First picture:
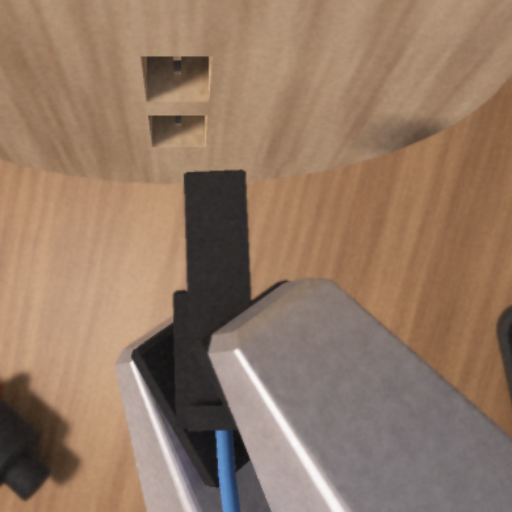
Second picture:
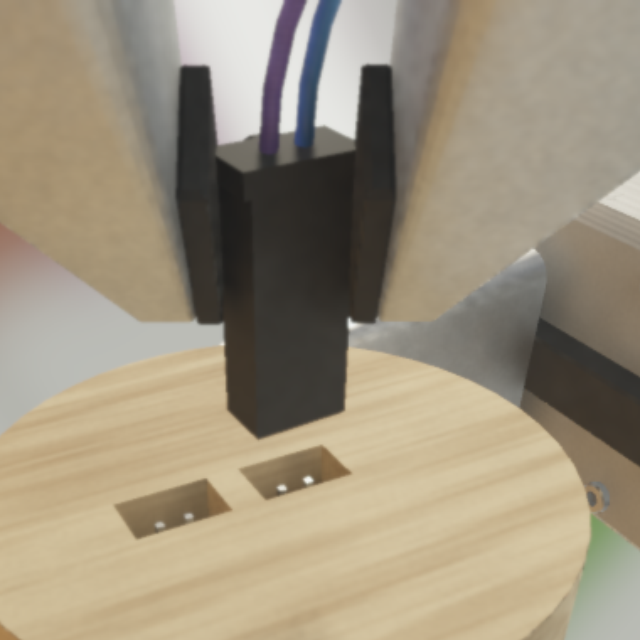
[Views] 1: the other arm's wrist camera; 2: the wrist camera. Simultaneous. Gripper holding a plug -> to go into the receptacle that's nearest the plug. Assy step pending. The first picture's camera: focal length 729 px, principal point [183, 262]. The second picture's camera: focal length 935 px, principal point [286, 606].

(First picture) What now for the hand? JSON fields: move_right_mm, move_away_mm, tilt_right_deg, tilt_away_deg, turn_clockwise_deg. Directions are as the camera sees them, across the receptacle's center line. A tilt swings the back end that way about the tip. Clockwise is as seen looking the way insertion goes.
{"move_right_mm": -3.5, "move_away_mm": -2.9, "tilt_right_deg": -2, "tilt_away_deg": -1, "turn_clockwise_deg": 3}

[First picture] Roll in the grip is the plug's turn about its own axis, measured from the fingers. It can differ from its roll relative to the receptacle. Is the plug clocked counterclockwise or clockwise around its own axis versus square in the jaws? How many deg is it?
Counterclockwise, 31 degrees

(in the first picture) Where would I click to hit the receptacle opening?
[177, 80]

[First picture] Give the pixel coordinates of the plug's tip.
[215, 184]

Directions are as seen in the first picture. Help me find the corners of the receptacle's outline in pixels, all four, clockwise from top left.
[140, 56], [212, 56], [208, 101], [146, 101]

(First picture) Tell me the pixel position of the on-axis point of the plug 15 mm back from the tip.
[221, 343]

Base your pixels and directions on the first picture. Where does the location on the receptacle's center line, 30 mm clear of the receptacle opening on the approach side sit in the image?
[176, 410]

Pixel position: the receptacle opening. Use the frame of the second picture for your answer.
[295, 471]

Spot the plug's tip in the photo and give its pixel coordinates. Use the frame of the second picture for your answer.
[285, 413]

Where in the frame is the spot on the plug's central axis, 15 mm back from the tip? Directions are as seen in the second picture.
[286, 247]

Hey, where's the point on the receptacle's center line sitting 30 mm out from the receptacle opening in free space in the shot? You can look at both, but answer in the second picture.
[296, 148]

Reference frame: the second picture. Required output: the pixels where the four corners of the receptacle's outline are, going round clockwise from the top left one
[237, 468], [322, 444], [352, 473], [265, 500]

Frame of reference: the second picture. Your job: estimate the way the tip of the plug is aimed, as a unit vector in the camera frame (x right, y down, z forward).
[0.00, 0.73, 0.69]

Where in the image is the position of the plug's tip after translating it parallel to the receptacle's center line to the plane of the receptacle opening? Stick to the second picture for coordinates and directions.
[286, 497]

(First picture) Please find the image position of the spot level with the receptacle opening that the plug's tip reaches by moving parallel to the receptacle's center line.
[214, 93]

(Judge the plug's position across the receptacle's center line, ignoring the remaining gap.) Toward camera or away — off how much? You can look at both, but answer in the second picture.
4.5 mm toward the camera.

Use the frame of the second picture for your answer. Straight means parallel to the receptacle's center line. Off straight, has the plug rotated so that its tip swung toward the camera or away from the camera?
Away from the camera

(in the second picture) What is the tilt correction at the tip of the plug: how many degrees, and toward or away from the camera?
2° toward the camera
